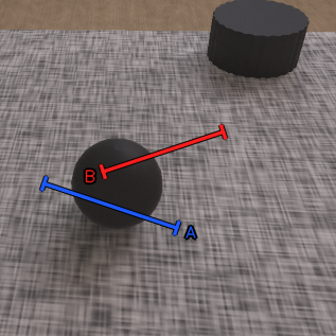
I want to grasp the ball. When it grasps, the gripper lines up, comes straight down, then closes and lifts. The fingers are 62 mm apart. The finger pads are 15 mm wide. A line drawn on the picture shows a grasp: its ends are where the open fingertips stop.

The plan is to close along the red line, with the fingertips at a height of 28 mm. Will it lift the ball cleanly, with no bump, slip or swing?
No.
